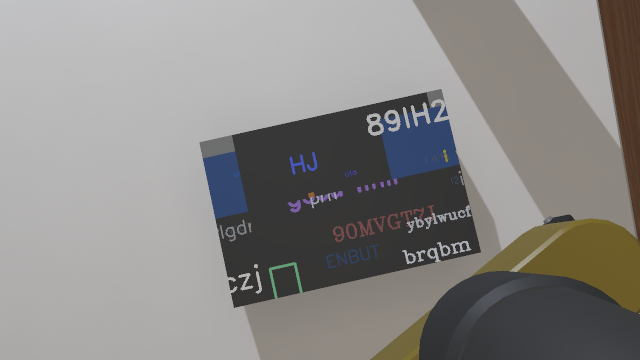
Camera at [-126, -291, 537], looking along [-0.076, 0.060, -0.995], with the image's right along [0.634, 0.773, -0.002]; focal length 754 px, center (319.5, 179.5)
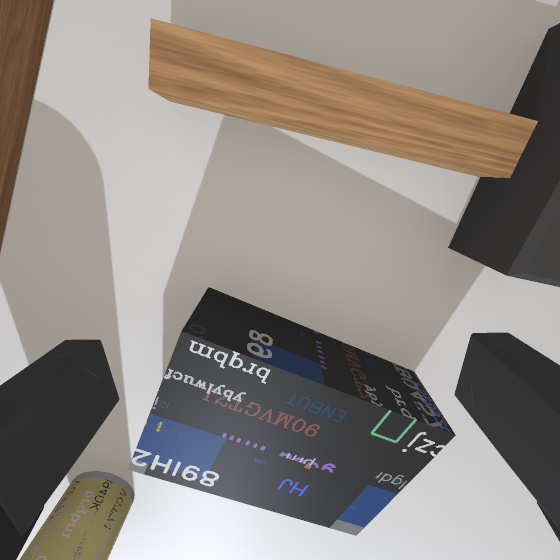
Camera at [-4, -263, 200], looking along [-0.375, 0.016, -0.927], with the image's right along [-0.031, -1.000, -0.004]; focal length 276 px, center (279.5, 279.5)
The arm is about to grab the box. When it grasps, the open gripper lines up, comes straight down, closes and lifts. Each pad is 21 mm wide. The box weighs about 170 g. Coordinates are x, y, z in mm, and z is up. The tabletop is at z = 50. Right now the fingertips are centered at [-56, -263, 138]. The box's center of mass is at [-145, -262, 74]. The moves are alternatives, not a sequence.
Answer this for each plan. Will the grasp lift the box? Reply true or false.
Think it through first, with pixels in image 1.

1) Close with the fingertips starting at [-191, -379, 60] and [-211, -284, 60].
Open fingertips: [148, 263] and [244, 143]
Their height above the table: 10 mm
Way in: a finger hits the box at [253, 144].
Answer: false

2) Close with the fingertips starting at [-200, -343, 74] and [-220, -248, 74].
Open fingertips: [179, 215] and [278, 93]
Their height above the table: 24 mm
Way in: clear.
The fingers overlap it by 24 mm from their tips.
They meet a corner or a slope.
That's too steep for friction to hold.
Answer: false
